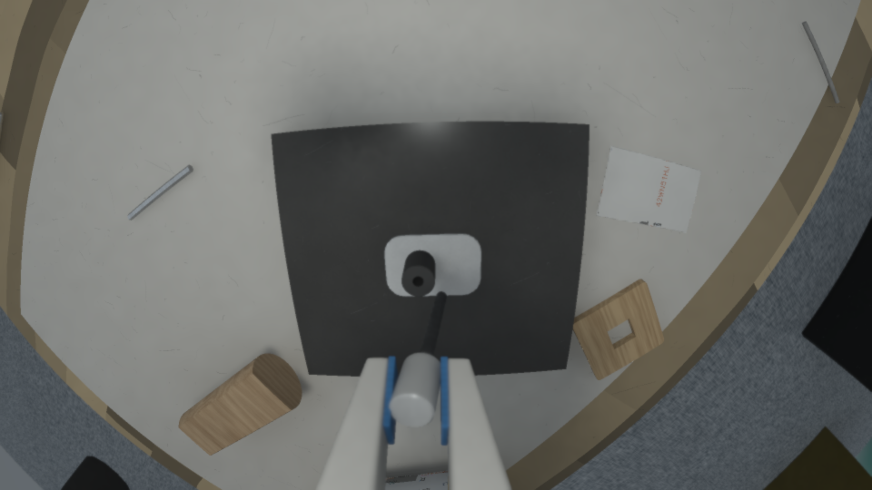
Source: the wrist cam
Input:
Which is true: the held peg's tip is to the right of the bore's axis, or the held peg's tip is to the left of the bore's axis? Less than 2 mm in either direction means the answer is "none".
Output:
Right

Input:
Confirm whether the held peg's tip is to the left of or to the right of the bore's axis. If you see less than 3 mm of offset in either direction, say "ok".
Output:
Right

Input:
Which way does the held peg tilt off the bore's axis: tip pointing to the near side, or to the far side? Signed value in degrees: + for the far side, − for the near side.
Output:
0

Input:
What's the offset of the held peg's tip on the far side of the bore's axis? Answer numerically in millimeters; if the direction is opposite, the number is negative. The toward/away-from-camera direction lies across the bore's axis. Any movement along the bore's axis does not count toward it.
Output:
1

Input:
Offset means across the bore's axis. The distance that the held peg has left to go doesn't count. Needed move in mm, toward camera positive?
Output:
1 mm

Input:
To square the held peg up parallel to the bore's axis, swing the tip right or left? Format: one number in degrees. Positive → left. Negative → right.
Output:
7

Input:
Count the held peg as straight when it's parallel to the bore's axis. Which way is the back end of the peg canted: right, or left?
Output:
It's canted left.
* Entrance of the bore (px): (418, 281)
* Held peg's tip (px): (441, 296)
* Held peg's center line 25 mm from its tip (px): (433, 328)
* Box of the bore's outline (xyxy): [412, 276, 423, 286]
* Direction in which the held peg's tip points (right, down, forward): [0.12, -0.30, 0.94]
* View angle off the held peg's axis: 26 degrees
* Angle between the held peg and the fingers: 22 degrees
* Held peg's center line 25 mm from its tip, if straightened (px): (442, 329)
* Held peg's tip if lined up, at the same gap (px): (416, 293)
